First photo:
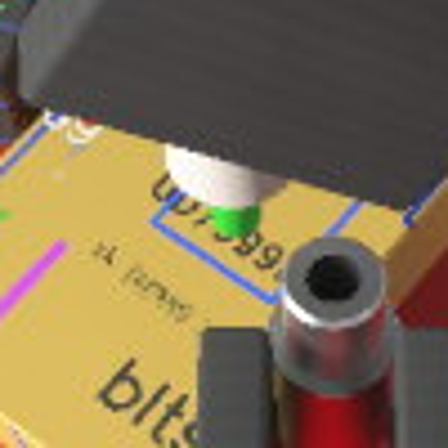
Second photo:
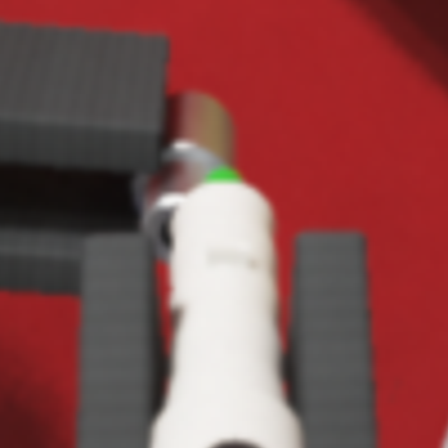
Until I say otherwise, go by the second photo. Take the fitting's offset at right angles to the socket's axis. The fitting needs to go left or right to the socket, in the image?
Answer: Left

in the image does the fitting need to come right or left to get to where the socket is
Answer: left

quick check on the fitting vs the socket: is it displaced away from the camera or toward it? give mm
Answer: toward the camera, 7 mm

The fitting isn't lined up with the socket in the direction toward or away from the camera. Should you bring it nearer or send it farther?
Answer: Farther

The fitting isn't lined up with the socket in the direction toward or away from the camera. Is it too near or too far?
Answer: Too near

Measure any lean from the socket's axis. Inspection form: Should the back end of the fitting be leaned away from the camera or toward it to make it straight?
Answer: The back end should be leaned 2° toward the camera.

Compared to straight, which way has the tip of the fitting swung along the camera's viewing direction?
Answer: Toward the camera

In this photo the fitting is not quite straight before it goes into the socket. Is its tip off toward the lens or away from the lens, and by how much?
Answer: Toward the lens, 2°
